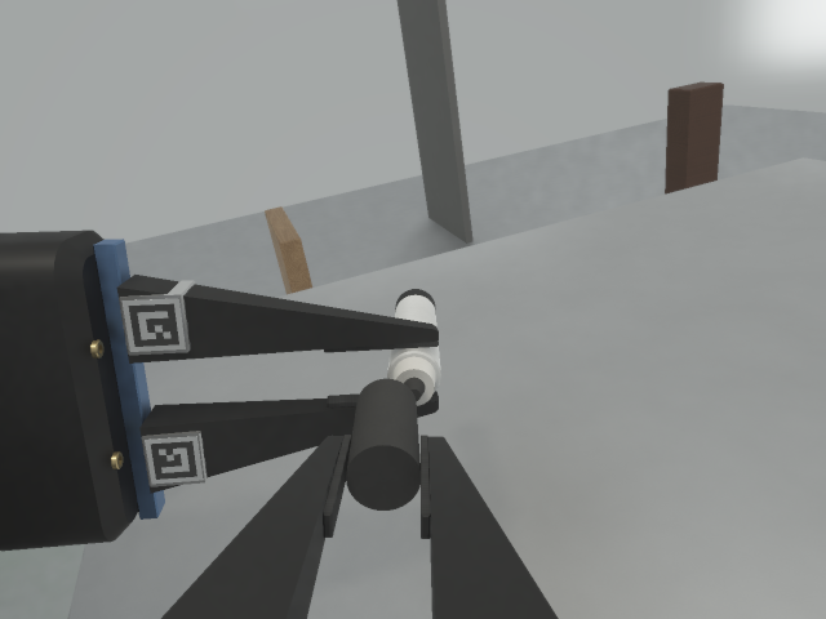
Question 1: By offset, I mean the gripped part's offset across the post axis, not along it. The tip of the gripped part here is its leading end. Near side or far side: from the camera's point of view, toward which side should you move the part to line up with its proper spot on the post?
Near side
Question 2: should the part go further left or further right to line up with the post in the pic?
further right
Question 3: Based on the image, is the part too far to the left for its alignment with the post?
Yes
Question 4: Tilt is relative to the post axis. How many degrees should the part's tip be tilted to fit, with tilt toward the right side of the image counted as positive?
2°
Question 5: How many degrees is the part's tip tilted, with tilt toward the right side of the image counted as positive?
-2°
